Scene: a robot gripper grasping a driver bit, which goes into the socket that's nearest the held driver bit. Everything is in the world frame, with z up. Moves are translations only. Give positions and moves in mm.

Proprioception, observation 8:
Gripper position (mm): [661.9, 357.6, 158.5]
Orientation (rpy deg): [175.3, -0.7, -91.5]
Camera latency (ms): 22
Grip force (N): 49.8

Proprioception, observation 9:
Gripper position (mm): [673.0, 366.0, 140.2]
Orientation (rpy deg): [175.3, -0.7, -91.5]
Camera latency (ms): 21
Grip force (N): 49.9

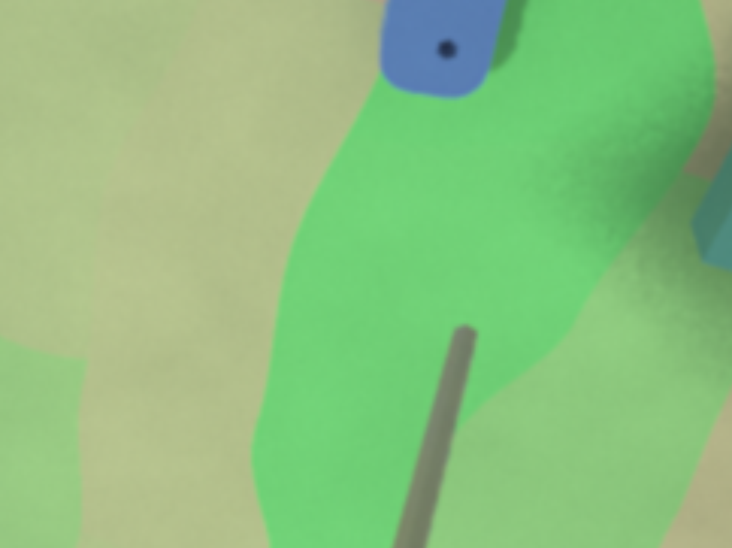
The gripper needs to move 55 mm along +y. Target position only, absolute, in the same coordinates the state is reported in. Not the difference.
[673.0, 421.0, 140.2]
